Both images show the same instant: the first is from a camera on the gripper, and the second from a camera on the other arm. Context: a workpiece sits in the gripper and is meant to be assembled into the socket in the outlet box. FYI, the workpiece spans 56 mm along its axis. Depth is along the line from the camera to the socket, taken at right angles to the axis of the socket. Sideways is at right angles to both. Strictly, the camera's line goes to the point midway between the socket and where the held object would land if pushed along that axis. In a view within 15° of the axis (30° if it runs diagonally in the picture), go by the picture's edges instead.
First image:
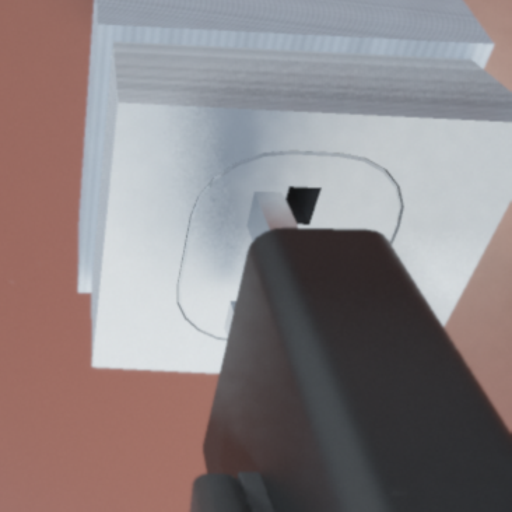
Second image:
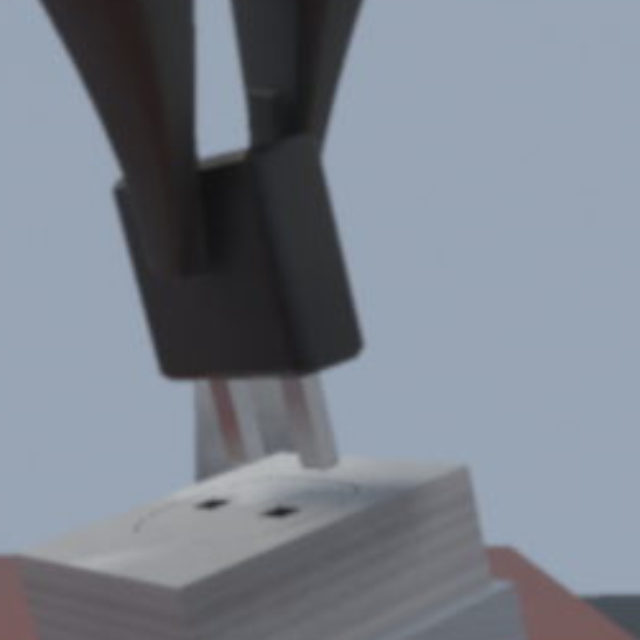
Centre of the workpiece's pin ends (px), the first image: (250, 263)
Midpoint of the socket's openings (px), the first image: (283, 258)
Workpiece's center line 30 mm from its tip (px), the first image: (307, 431)
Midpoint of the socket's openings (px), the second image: (245, 508)
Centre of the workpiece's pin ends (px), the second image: (283, 464)
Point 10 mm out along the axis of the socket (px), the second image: (232, 455)
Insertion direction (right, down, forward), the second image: [0.21, 0.96, 0.20]
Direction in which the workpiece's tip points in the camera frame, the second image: [0.22, 0.95, 0.21]
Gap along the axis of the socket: 6.0 mm
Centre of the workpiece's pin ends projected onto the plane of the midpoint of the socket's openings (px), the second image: (290, 495)
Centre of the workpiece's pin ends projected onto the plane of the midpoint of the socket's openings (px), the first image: (242, 238)
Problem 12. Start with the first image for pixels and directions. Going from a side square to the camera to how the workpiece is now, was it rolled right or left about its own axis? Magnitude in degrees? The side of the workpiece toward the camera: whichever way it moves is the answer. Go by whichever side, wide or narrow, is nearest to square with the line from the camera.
Right, 24 degrees
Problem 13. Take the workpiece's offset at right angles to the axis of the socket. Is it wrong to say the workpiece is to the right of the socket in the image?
Yes
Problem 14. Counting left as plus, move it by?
-5.3 mm
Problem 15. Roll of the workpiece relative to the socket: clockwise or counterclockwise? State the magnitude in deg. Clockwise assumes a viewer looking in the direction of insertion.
Counterclockwise, 1 degree
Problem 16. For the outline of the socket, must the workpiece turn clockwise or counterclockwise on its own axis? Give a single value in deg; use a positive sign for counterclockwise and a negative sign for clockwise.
-1
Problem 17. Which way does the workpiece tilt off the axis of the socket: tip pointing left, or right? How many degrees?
Left, 1 degree
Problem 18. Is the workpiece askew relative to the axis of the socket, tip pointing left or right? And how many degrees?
Left, 1 degree
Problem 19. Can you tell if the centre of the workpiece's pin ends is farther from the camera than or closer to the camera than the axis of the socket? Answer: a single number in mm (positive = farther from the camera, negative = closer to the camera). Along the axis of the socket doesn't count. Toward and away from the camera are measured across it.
-6.8
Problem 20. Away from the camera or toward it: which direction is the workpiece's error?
Toward the camera.
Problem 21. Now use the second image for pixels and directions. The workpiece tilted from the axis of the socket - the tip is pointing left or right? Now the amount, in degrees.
Right, 1 degree
